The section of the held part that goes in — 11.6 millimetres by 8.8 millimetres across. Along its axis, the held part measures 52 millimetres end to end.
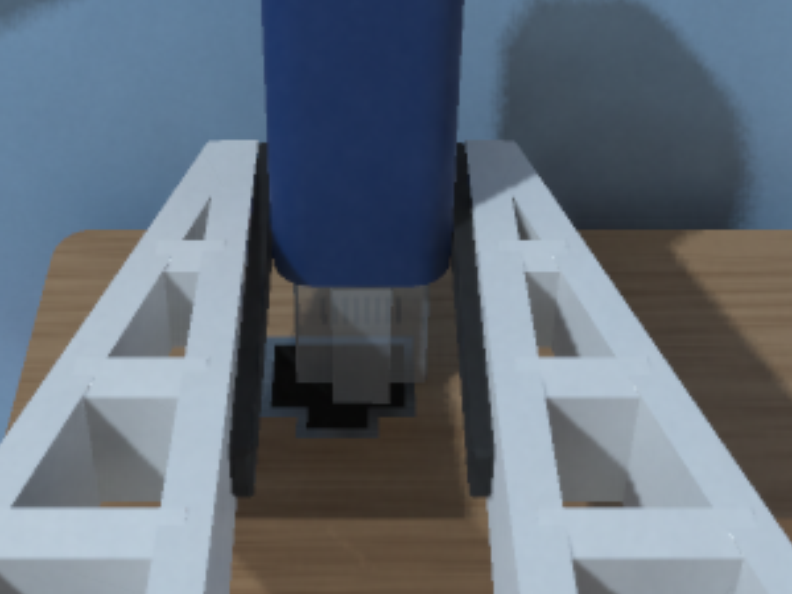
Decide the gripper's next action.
Shift the held part 2 mm left and 1 mm towards the camera. Then push it straight in.

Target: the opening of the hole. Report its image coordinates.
(338, 376)

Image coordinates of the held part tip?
(361, 354)

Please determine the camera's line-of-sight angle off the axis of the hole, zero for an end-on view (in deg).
39°

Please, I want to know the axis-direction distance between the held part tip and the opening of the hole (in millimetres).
2 mm

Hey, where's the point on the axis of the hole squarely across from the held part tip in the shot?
(338, 364)

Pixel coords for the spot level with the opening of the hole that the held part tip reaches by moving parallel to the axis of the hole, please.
(361, 366)
